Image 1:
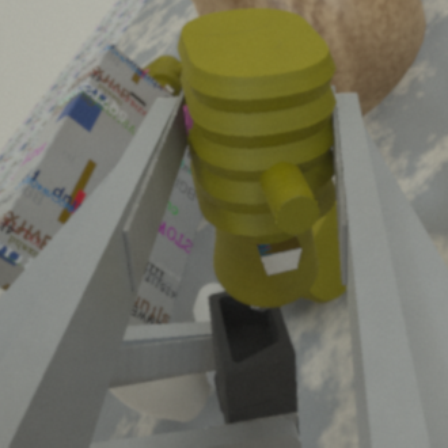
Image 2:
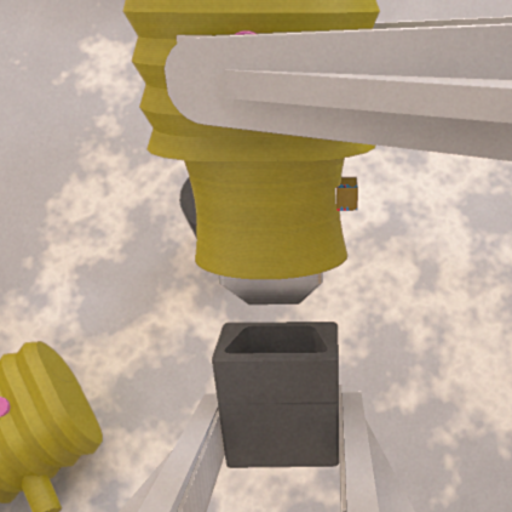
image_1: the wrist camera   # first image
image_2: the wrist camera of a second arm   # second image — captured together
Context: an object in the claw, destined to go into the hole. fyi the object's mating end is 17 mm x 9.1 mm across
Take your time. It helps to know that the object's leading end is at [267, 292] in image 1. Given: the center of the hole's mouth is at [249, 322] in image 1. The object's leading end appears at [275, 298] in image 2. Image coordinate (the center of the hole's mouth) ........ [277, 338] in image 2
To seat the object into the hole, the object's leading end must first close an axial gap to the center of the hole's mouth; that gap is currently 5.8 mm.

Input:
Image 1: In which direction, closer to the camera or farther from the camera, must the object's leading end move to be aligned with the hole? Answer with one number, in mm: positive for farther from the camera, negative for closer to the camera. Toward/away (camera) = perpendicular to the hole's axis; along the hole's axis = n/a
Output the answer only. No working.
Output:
-1.1
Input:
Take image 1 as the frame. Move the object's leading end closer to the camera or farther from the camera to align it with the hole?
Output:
Closer
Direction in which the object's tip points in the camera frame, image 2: [0.00, 0.85, 0.52]
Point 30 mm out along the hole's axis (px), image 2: [265, 160]
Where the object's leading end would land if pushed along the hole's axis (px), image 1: [269, 315]
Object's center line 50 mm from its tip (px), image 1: [252, 45]
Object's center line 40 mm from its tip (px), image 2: [256, 35]
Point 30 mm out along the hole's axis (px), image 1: [239, 189]
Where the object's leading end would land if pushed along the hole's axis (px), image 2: [276, 327]
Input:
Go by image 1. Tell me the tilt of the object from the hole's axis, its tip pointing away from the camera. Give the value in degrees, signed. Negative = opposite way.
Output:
0
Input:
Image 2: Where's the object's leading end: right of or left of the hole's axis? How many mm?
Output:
0.0 mm
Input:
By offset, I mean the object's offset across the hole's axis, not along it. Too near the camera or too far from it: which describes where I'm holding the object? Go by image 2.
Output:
Too far from it.
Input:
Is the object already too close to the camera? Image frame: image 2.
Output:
No
